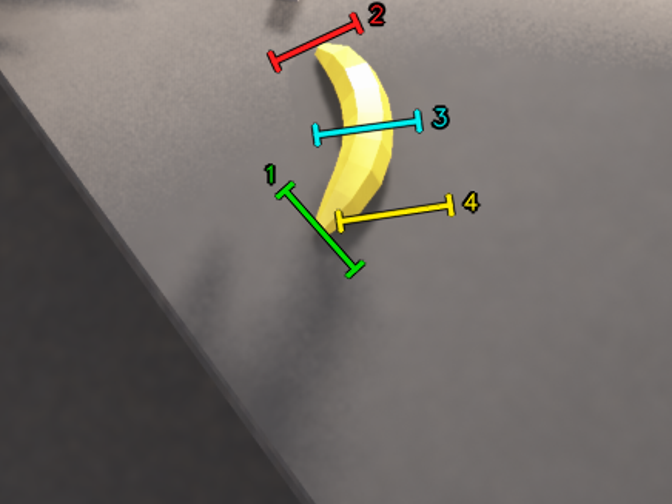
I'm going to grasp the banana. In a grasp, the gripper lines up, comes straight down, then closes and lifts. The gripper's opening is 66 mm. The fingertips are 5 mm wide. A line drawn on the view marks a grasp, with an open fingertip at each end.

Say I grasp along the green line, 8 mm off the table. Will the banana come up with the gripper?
No.
